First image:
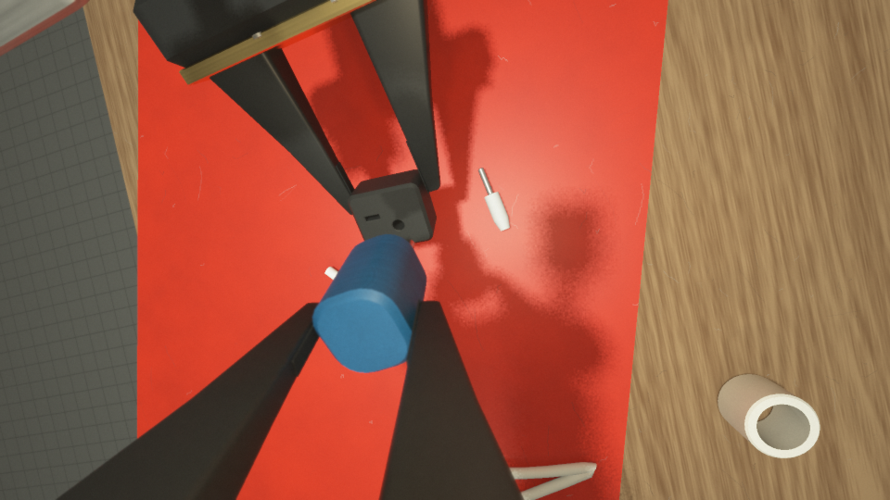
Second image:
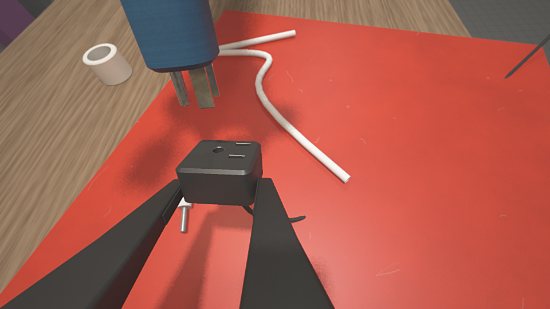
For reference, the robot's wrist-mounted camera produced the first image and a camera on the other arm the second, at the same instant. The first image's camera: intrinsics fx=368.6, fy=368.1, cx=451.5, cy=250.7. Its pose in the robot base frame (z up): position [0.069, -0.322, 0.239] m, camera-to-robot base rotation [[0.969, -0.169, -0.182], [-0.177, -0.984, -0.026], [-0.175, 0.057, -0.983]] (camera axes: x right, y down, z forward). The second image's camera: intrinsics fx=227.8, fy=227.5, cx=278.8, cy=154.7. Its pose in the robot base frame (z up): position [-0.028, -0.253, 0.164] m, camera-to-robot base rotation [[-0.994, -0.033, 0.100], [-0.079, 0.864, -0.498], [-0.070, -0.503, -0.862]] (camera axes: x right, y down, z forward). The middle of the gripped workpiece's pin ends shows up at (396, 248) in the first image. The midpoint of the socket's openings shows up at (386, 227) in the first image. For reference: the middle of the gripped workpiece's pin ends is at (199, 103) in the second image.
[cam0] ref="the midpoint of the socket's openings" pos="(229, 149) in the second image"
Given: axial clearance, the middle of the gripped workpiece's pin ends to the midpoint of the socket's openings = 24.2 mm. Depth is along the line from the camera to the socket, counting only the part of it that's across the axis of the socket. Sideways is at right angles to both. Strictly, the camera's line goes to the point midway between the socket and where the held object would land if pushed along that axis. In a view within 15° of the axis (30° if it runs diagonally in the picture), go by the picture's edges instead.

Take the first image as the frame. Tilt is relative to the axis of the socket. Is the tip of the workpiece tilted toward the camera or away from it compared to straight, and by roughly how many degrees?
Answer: Away from the camera, 6°
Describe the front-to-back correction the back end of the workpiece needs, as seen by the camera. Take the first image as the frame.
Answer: Leaning away from the camera
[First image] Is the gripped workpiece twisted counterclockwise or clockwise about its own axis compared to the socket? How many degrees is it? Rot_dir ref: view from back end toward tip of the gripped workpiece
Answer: counterclockwise, 8 degrees
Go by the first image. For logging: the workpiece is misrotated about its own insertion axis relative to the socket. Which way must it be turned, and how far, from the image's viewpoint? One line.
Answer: clockwise 8 degrees
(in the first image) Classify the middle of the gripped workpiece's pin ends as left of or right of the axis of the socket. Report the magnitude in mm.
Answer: right, 7.4 mm
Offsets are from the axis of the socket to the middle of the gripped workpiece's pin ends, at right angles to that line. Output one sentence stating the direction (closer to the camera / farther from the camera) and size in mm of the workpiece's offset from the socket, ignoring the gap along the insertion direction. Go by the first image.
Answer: The workpiece is 7.3 mm closer to the camera.
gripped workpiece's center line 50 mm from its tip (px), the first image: (368, 322)
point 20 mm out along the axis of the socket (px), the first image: (377, 249)
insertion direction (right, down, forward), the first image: [0.06, -0.54, 0.84]
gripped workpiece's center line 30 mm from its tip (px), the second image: (176, 27)
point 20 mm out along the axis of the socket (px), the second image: (223, 111)
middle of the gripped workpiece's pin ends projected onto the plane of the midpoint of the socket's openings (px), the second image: (208, 150)
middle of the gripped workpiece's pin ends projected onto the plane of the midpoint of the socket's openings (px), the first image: (406, 221)
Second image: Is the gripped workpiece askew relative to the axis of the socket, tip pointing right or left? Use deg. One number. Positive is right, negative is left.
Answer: +5
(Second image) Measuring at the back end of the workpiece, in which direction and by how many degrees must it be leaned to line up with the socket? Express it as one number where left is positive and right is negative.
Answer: -5°
